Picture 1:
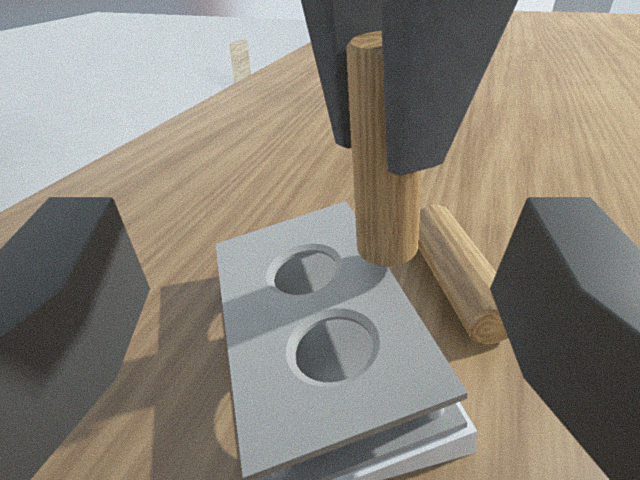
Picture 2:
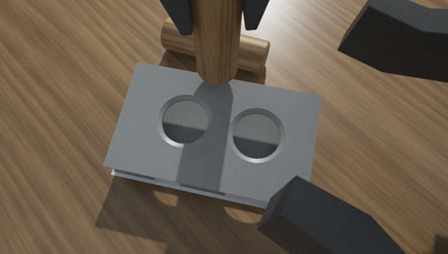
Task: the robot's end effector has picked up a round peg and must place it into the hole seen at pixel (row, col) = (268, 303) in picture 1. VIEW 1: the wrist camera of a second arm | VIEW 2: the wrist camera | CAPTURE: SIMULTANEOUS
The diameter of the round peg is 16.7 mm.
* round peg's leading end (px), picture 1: (386, 248)
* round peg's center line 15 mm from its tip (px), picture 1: (387, 203)
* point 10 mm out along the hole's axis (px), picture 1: (295, 242)
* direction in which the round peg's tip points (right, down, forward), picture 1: [0.09, 0.79, 0.60]
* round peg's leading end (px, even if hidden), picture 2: (217, 68)
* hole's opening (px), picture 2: (184, 120)
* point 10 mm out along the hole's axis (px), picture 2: (180, 111)
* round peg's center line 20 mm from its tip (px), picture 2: (216, 36)
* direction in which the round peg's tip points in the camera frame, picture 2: [0.00, 0.40, 0.91]
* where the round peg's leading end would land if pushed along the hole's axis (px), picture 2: (217, 73)
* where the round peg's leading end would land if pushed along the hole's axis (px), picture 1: (388, 260)

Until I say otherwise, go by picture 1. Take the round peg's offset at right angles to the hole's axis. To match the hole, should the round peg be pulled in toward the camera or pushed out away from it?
Pushed out

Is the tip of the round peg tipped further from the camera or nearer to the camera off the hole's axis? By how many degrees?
0.0°

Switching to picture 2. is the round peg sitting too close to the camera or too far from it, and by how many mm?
too far from the camera, 17 mm

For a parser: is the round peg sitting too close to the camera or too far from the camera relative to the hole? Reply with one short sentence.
It is too far from the camera.

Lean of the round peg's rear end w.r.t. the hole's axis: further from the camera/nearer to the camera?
further
